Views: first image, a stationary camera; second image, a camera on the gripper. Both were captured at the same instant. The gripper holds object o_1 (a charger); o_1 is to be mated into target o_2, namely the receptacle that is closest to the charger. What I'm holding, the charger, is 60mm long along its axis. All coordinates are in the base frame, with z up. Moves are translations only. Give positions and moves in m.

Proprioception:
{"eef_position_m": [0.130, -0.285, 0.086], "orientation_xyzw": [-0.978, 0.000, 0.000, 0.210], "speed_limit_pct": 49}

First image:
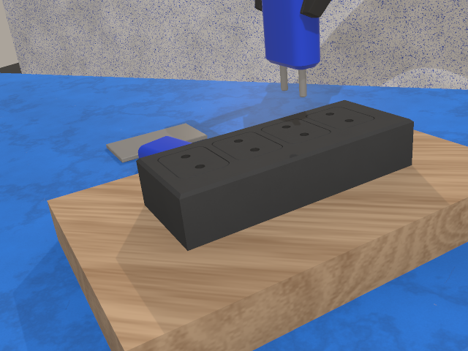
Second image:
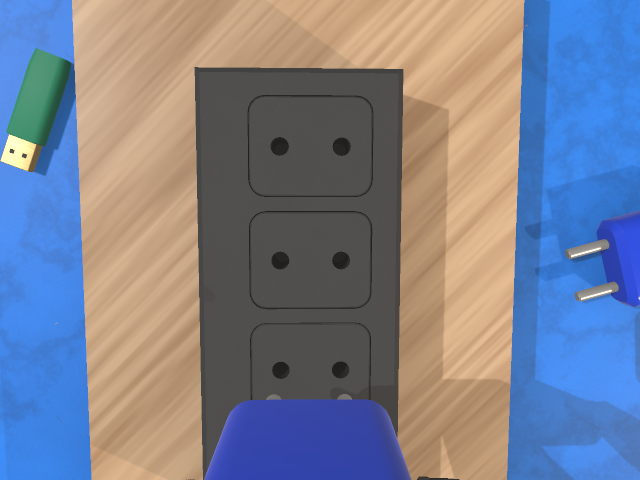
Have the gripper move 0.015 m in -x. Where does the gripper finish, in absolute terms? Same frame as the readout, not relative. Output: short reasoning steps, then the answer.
Now at [0.130, -0.285, 0.086]
Move by [-0.015, 0.000, 0.000]
x: 0.130 - 0.015 = 0.115
y: -0.285 + 0.000 = -0.285
z: 0.086 + 0.000 = 0.086
Answer: [0.115, -0.285, 0.086]
